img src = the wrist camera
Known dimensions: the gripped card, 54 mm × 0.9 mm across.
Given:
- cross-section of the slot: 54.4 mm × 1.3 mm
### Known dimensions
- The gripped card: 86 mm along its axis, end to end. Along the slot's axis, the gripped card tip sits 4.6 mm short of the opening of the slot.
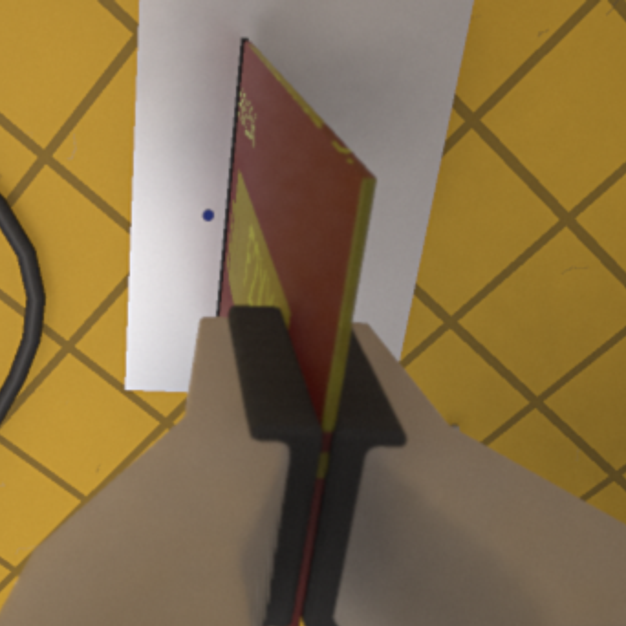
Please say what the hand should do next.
It's lined up and straight, so push it straight in.

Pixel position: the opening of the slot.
(228, 215)

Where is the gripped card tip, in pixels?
(230, 222)

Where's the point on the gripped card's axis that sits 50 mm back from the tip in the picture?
(262, 345)

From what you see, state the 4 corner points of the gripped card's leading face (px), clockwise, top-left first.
(243, 51), (250, 51), (220, 365), (215, 365)

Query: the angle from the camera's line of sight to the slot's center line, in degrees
16°

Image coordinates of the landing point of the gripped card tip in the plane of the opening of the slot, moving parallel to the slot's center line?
(228, 214)

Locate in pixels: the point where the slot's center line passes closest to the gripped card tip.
(230, 223)
